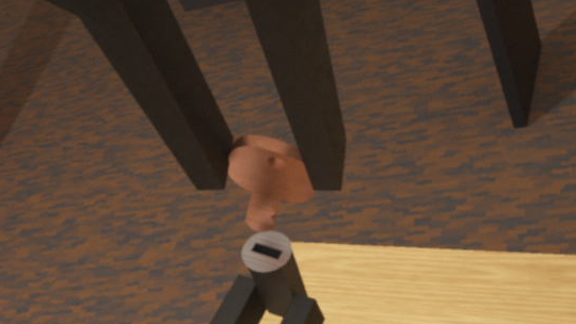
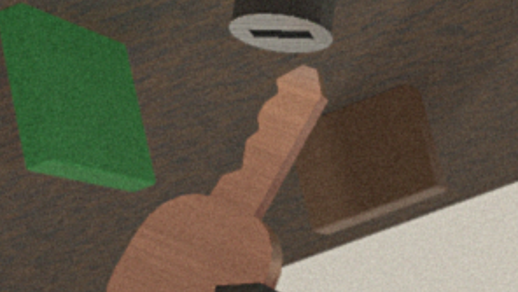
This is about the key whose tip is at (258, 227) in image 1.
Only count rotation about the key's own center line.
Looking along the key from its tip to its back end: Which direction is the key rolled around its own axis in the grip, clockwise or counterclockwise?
counterclockwise

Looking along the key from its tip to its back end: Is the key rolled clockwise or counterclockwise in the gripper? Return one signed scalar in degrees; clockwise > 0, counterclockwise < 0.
-8

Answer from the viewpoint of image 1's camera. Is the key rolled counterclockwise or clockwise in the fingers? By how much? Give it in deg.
clockwise, 8 degrees
